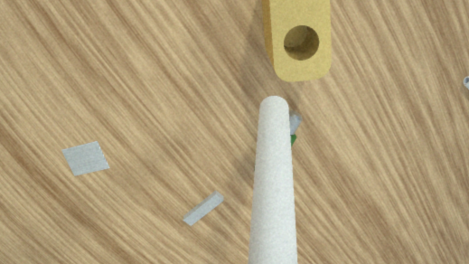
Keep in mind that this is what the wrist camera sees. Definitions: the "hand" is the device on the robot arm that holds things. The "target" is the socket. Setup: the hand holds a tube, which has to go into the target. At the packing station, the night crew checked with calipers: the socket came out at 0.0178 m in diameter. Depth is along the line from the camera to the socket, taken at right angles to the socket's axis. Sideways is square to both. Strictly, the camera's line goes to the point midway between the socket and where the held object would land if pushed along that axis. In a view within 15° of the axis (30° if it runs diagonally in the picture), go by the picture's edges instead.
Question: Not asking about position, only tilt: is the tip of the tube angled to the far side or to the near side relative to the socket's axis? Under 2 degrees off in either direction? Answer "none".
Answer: none
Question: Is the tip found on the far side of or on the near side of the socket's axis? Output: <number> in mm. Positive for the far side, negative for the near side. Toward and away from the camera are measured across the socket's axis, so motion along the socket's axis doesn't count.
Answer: +22.7
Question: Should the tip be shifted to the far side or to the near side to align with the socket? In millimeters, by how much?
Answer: 22.7 mm to the near side
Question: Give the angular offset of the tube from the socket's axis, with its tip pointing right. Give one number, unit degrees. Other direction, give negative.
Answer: +9
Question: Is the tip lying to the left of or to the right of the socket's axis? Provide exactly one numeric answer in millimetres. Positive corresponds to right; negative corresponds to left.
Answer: -27.0
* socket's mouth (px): (301, 43)
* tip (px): (274, 108)
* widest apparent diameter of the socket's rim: 36 px
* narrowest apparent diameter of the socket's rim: 34 px
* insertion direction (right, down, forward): [-0.13, -0.39, 0.91]
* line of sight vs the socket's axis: 18 degrees
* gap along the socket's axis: 3.9 mm
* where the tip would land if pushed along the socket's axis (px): (273, 105)
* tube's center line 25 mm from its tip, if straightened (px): (281, 131)
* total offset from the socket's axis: 35.2 mm
